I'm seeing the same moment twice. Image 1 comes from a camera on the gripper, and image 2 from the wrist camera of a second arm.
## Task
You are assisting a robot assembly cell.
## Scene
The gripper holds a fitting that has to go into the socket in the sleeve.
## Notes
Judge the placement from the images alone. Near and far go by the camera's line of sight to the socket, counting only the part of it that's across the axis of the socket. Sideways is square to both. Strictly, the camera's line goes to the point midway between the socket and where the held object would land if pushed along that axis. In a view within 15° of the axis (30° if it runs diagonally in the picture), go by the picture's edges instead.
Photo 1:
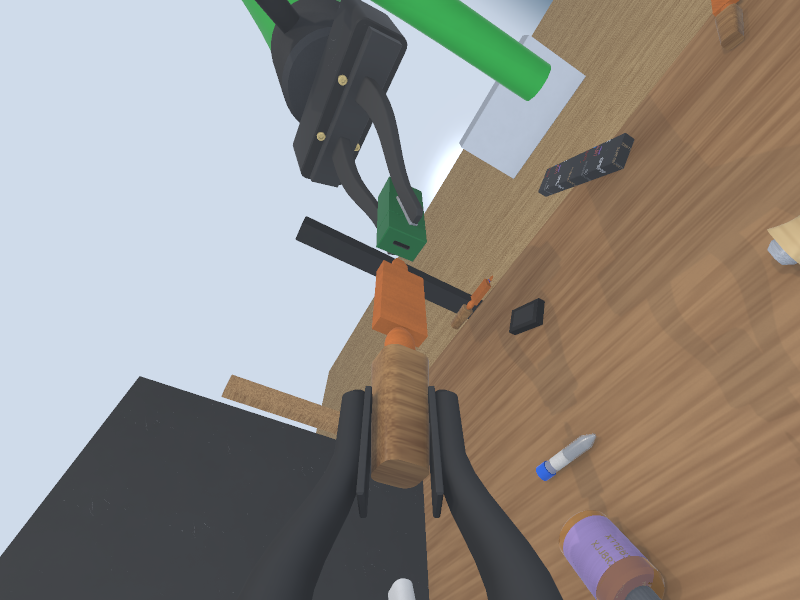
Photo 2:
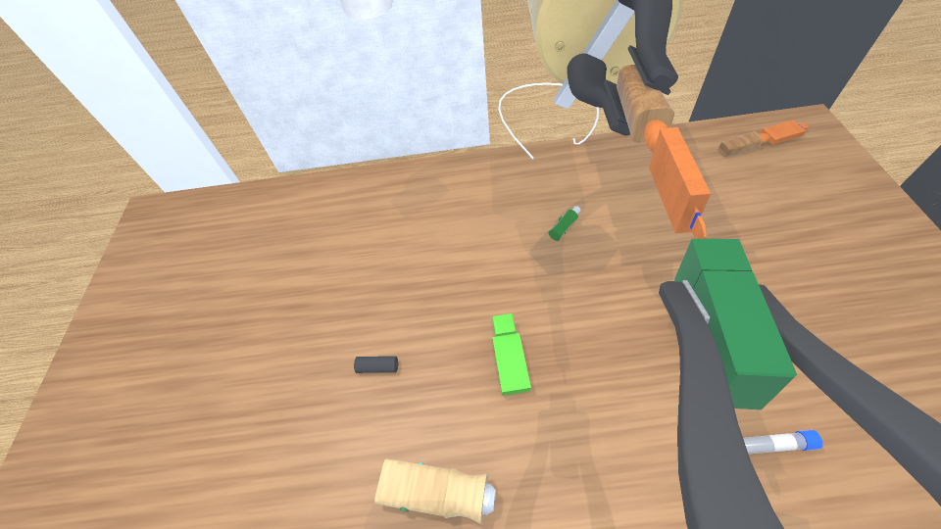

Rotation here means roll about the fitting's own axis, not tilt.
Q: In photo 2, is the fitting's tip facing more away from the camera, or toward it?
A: Toward
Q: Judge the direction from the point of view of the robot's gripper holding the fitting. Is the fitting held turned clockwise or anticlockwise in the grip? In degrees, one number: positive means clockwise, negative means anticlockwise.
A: 29
